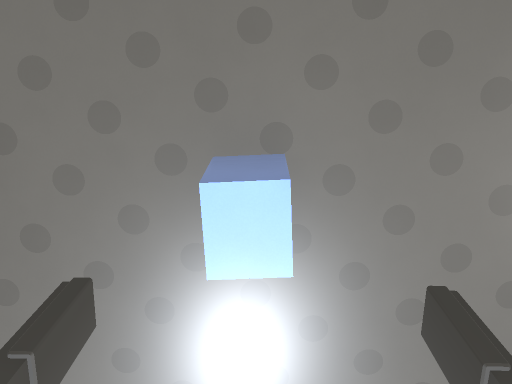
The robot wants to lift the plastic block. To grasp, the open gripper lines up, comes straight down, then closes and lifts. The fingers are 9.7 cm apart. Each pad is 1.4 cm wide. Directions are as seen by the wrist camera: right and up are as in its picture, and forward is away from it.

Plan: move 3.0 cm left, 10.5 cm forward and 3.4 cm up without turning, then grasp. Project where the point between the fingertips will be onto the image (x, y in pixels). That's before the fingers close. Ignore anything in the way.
(199, 191)

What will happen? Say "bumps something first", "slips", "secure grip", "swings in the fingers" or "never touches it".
secure grip
